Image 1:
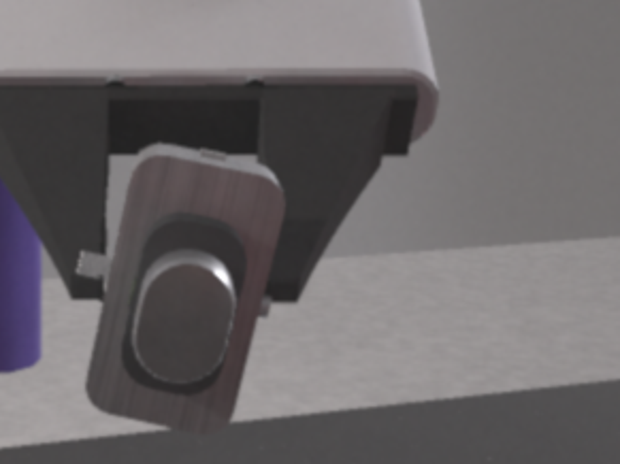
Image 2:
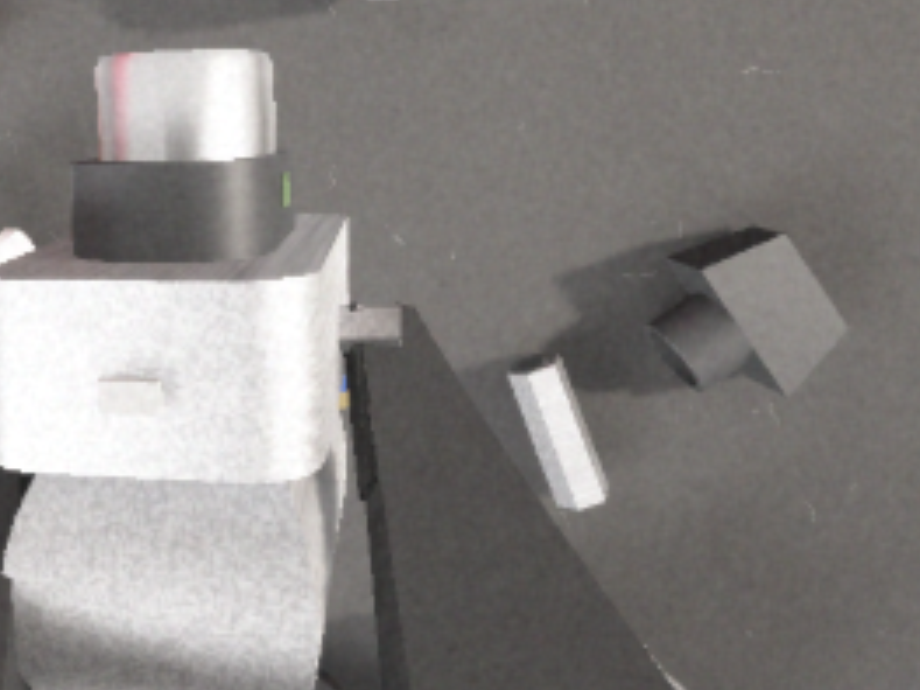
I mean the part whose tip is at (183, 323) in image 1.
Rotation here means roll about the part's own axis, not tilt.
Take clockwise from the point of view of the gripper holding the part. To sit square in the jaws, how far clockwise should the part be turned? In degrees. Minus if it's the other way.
12
